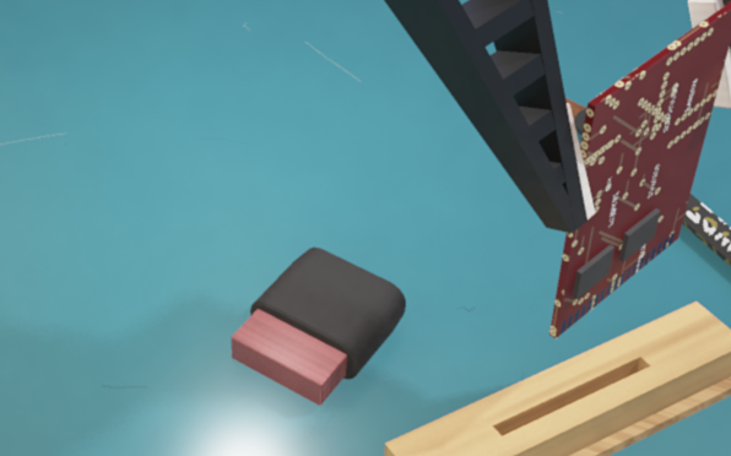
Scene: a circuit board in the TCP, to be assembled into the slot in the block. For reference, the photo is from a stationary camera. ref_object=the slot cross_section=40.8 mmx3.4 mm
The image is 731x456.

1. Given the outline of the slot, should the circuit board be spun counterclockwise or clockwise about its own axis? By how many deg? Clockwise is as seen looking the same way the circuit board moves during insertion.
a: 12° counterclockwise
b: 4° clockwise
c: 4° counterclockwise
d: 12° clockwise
d
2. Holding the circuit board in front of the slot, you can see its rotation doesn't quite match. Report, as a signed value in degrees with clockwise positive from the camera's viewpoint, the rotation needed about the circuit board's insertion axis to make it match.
+12 degrees
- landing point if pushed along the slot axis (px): [593, 386]
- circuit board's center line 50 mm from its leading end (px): [658, 89]
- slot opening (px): [573, 395]
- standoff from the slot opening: 30 mm
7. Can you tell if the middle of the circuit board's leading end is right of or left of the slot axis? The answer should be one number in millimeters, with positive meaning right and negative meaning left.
4
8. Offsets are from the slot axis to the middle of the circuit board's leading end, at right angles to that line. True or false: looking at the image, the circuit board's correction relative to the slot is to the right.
False
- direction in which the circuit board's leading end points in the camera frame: [0.06, 0.66, 0.75]
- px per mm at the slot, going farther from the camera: 3.3
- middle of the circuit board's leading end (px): [615, 285]
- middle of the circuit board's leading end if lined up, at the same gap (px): [594, 294]
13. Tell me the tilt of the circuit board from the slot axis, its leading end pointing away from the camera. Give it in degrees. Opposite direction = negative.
6
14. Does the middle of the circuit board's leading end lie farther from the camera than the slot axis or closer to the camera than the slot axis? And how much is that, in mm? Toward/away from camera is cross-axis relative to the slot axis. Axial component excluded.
farther, 4 mm
